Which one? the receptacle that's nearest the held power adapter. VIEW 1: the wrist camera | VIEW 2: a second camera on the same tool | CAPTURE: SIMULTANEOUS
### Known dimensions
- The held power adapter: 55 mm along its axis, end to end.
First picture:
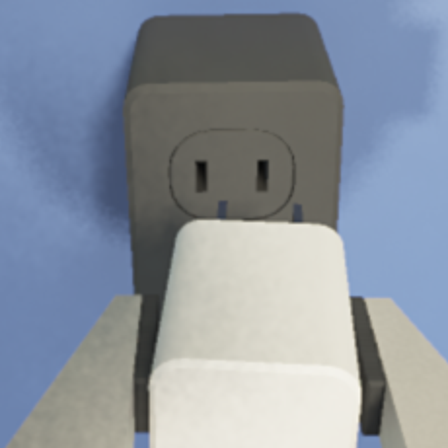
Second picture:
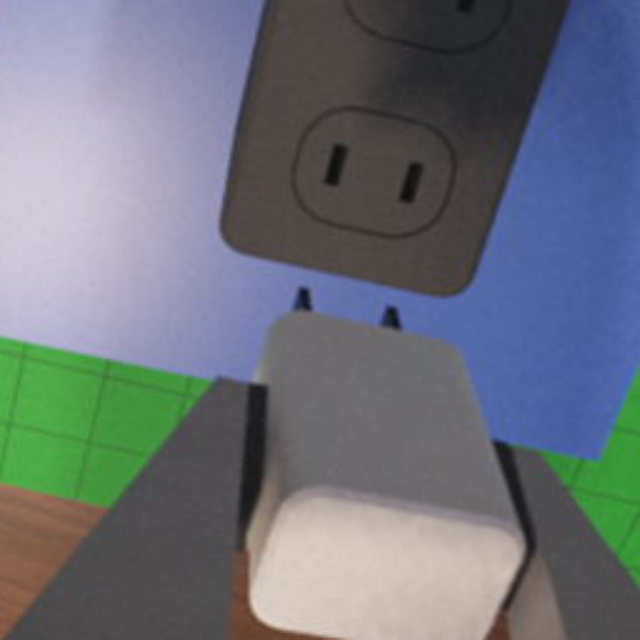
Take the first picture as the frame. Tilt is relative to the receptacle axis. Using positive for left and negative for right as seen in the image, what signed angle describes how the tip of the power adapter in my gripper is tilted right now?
-4°
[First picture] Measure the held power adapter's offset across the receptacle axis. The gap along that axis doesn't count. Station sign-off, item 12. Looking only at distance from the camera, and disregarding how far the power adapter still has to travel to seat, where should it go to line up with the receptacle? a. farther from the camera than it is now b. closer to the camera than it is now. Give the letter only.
a
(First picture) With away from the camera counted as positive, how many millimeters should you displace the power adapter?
8.5 mm
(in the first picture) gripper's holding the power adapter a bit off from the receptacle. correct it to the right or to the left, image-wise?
to the left
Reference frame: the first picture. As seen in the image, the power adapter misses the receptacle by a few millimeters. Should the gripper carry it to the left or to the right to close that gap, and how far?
To the left, 4.6 mm
